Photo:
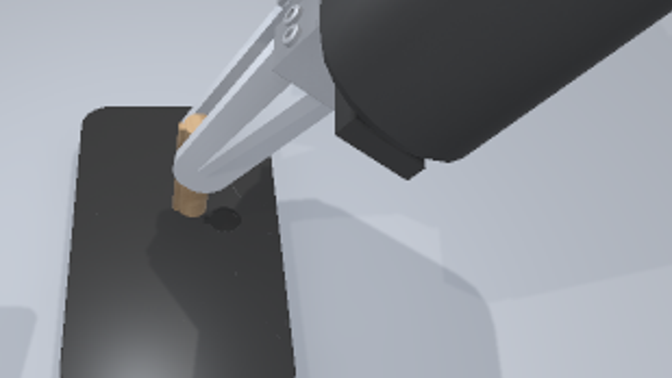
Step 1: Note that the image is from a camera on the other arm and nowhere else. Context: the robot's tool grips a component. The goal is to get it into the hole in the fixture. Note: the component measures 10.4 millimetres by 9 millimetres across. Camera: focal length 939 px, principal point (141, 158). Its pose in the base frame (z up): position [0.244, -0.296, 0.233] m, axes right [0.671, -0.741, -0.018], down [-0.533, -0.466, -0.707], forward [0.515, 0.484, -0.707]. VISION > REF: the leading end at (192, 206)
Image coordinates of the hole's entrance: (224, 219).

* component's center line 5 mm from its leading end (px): (193, 195)
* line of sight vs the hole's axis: 41°
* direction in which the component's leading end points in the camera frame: [-0.02, 0.68, 0.73]
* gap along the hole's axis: 1.5 mm
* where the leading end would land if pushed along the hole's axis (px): (191, 209)
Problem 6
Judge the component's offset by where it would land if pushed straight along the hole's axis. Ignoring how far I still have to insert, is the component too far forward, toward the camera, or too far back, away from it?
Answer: It's too far back.
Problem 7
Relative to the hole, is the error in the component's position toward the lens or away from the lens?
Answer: Away from the lens
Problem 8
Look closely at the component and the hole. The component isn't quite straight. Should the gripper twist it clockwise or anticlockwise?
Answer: clockwise
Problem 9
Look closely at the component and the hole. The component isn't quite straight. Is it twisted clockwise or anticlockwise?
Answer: anticlockwise
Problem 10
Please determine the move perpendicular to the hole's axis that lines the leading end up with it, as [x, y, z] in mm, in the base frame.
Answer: [3.6, -10.3, 0.0]
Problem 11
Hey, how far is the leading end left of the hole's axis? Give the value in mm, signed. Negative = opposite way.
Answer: 10.4
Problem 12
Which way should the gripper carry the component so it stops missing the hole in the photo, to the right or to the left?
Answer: It should carry it to the right.
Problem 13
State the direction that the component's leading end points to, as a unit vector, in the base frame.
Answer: [0.00, 0.05, -1.00]
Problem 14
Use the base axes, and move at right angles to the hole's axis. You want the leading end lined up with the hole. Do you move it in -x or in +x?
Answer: +x
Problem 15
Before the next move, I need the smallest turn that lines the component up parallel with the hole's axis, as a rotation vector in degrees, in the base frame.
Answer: [-3, 0, 0]
